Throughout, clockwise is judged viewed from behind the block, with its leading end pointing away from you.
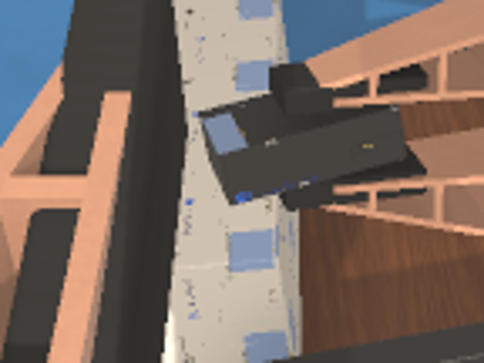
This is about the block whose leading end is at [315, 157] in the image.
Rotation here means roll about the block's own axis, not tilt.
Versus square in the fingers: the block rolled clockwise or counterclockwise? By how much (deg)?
9° clockwise

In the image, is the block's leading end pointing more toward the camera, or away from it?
toward

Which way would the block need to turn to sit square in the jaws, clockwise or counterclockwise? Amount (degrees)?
9° counterclockwise
